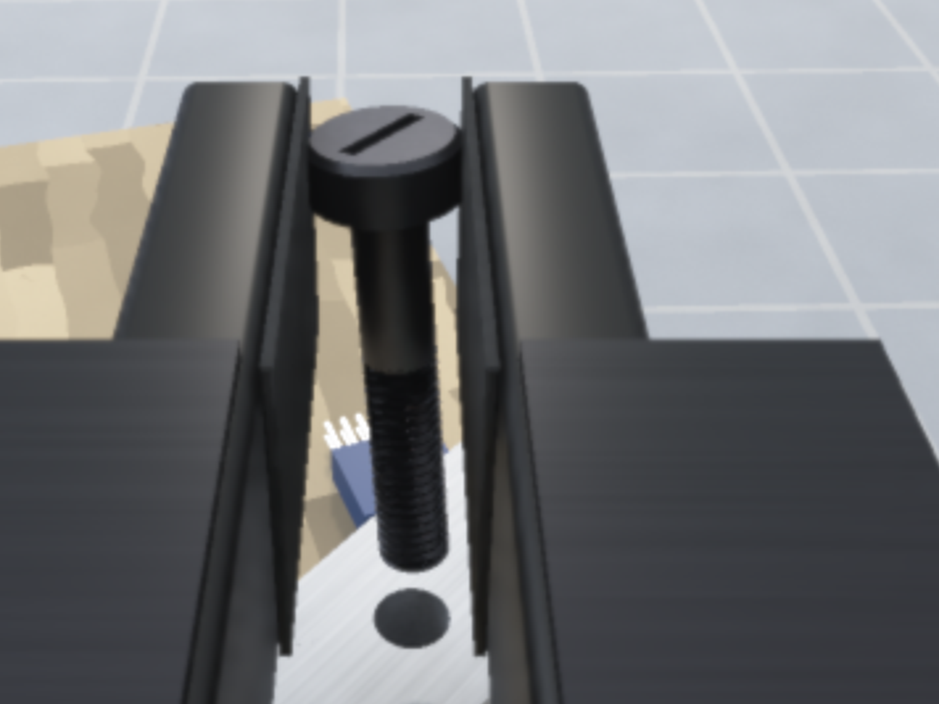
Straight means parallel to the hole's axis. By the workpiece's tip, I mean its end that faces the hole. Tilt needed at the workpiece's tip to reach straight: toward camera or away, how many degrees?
Away, 5°
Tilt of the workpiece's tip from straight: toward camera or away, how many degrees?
Toward, 5°
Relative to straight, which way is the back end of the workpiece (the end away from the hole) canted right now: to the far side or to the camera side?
Far side
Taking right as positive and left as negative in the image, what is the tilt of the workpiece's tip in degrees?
4°
